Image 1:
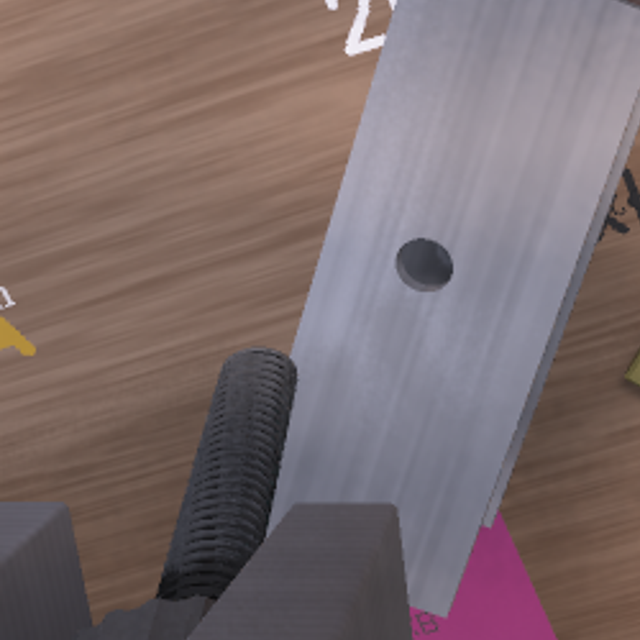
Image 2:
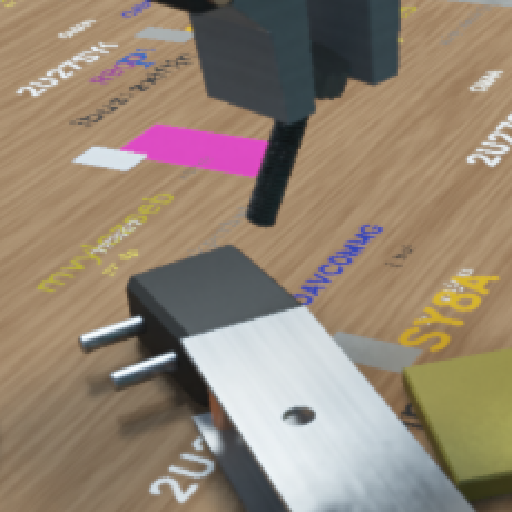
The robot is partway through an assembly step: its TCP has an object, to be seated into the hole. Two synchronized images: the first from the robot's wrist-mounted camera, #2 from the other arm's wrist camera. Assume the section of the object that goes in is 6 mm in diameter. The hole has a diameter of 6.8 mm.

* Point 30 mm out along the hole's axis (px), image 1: (313, 384)
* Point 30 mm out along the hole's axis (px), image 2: (285, 281)
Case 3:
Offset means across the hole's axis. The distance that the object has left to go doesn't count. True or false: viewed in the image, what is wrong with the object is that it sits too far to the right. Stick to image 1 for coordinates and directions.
True
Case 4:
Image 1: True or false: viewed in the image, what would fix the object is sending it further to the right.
False
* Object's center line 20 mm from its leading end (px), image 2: (290, 123)
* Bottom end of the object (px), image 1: (260, 372)
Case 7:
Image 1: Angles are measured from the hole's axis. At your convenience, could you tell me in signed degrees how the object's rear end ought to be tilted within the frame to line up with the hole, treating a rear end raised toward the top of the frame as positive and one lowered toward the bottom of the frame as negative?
+15.1°
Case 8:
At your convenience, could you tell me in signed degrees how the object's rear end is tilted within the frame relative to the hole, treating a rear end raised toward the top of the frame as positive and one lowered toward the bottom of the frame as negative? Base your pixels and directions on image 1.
-15.1°
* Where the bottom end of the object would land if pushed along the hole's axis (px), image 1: (426, 213)
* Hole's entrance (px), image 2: (299, 416)
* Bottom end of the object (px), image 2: (259, 219)
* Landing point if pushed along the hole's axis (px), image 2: (279, 402)
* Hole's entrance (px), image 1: (424, 265)
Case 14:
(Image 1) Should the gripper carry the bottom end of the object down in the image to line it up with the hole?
Yes
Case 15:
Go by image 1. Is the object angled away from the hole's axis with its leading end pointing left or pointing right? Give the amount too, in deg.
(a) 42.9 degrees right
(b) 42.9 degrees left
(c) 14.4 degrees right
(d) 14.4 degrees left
d
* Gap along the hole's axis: 40.4 mm
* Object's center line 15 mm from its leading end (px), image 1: (226, 510)
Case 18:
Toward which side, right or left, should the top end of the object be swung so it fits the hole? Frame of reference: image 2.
left
